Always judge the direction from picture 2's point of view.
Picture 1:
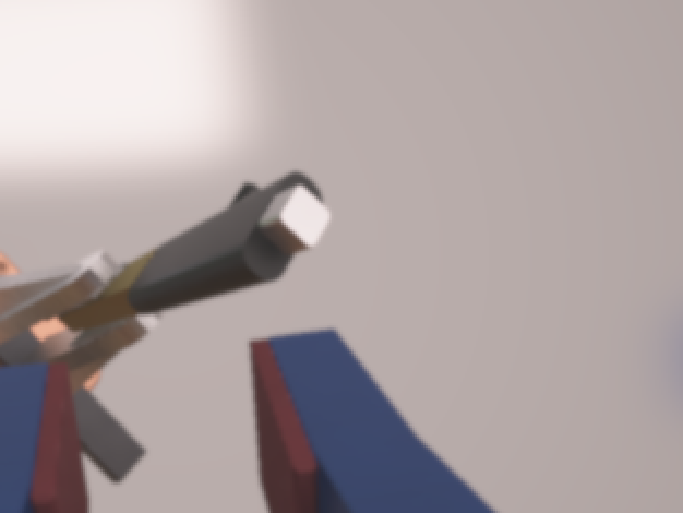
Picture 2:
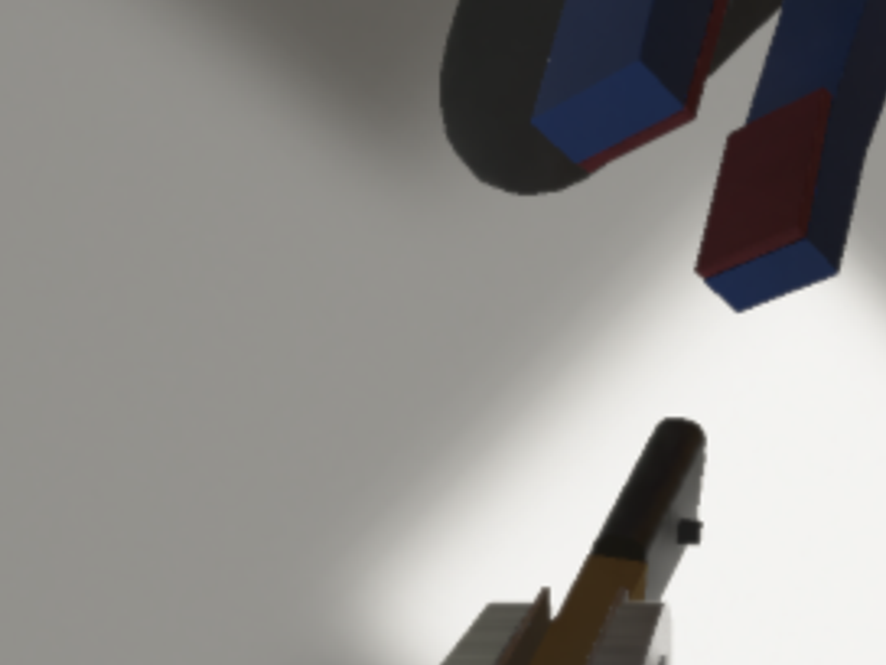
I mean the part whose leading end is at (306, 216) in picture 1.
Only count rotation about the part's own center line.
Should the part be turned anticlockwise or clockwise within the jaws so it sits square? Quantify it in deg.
anticlockwise, 8 deg
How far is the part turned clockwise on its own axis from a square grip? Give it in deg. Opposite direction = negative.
8
